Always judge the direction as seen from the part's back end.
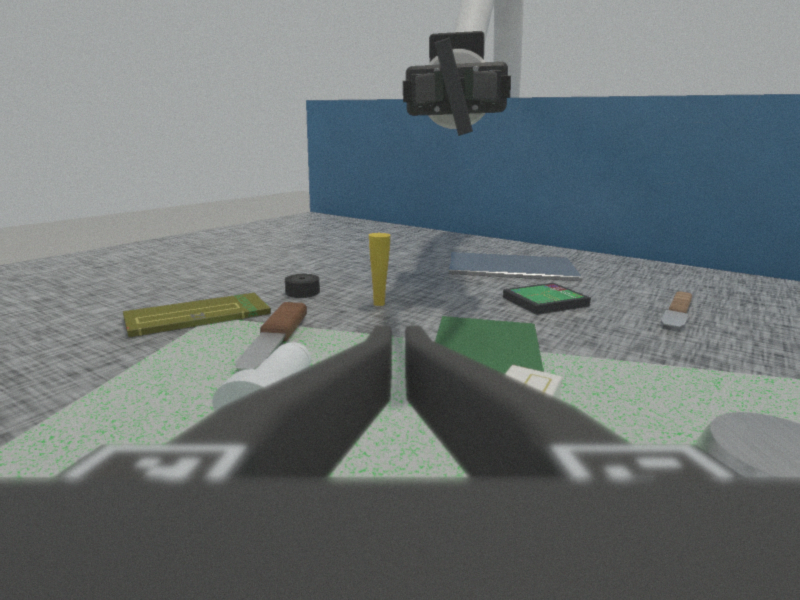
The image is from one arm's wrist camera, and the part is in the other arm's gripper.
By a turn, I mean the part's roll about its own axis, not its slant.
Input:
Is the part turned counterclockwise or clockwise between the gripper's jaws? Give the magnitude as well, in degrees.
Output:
15° clockwise
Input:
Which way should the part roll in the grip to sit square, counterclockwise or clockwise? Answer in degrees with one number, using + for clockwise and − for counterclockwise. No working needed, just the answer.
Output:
-15
